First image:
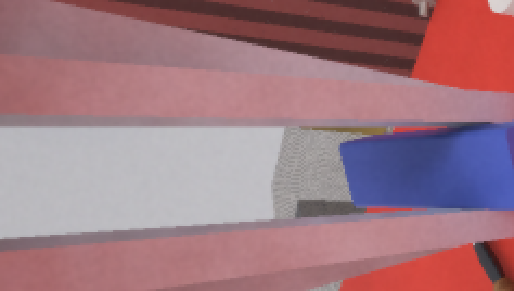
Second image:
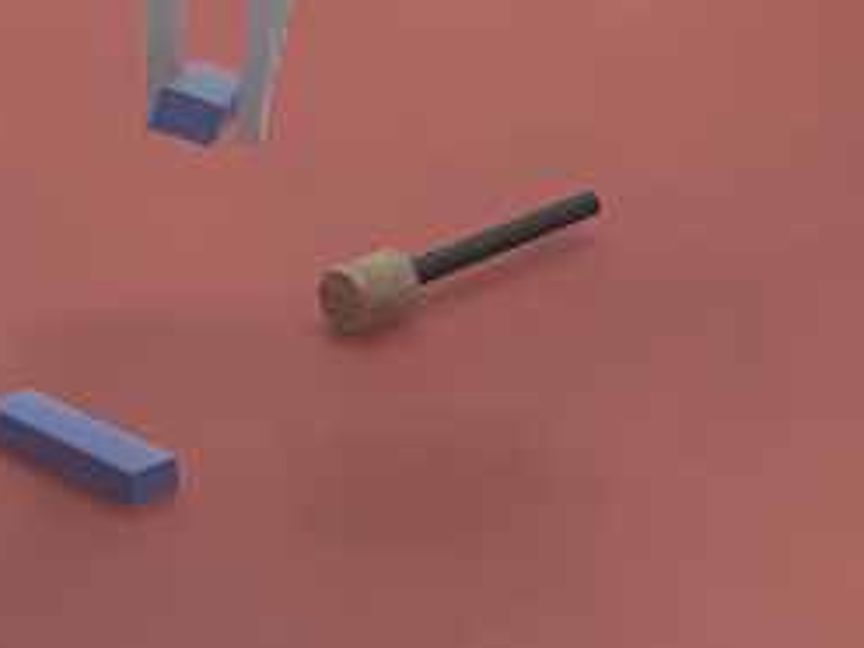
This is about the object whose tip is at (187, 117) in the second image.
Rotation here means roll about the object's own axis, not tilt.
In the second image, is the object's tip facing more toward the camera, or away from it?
toward

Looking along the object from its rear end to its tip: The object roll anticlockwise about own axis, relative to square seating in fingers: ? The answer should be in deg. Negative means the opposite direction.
13

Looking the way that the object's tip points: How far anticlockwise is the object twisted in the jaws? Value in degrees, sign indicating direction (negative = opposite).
13
